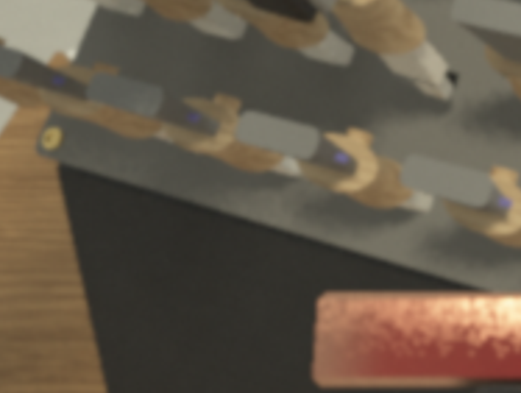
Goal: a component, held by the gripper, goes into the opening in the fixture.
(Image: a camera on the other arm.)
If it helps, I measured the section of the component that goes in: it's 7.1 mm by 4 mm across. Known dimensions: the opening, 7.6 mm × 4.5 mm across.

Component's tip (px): (438, 89)
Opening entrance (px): (443, 78)
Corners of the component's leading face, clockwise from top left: (429, 78), (453, 85), (447, 100), (423, 92)
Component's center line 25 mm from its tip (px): (408, 54)
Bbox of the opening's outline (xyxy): [428, 67, 459, 89]
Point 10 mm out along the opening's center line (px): (433, 69)
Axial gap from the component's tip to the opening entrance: 15.1 mm
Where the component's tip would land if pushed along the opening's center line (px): (453, 102)
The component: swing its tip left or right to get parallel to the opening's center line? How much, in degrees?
1° left
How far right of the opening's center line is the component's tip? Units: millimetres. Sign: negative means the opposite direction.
3.0
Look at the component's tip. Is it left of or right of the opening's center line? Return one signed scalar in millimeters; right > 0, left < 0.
3.0
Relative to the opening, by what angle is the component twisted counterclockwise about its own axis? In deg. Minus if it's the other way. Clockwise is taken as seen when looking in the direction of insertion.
-4
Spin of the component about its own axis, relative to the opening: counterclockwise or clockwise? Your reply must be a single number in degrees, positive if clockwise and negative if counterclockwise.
4
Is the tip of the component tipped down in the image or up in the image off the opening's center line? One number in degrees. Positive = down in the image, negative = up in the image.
6
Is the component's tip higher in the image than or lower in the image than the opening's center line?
Lower
